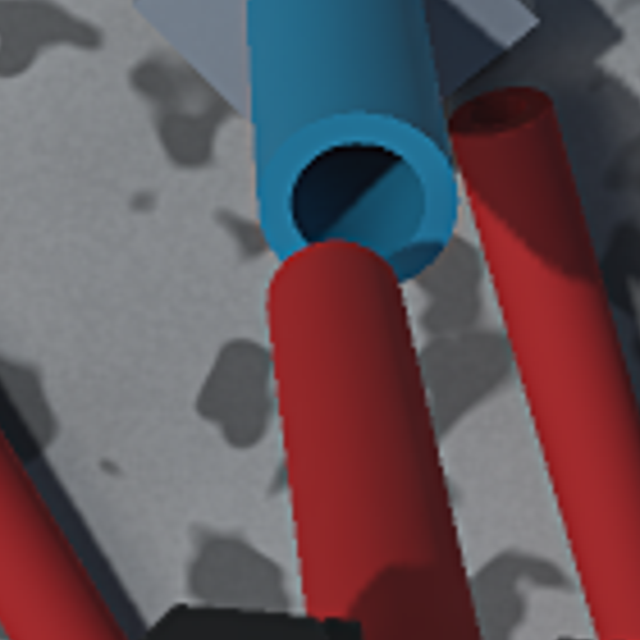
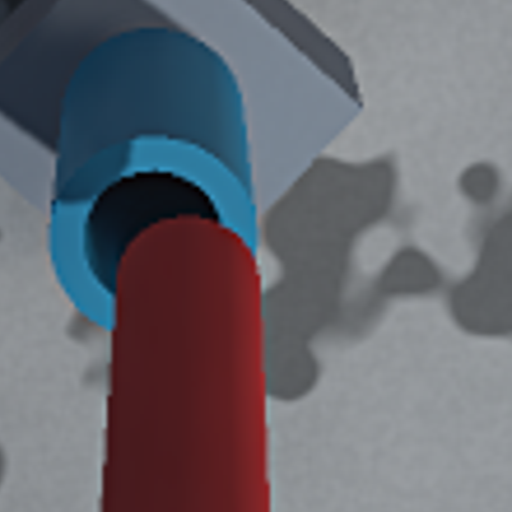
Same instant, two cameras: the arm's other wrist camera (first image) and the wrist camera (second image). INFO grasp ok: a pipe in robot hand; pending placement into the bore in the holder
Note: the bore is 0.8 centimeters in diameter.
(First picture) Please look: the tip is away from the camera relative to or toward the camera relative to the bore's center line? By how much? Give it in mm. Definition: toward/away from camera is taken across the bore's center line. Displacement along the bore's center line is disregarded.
0 mm
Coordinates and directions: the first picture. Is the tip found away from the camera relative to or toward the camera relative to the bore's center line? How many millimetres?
0 mm
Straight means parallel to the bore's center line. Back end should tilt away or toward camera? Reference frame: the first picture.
away
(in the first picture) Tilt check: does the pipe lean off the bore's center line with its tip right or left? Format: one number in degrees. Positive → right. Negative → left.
-2
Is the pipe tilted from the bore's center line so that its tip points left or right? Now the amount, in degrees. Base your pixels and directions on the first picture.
Left, 2 degrees
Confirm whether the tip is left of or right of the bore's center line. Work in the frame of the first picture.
Left
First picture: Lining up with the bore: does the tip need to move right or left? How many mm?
Right, 2 mm
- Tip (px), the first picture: (334, 304)
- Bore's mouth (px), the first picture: (357, 203)
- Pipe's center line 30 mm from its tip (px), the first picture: (379, 553)
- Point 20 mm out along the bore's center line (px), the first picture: (377, 367)
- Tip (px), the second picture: (188, 284)
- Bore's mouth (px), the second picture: (153, 239)
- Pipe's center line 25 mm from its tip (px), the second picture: (185, 480)
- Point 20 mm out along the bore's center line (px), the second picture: (153, 346)
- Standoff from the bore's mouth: 12 mm
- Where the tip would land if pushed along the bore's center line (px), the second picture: (186, 226)
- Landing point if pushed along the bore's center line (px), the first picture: (325, 212)
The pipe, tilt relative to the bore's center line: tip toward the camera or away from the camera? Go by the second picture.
Toward
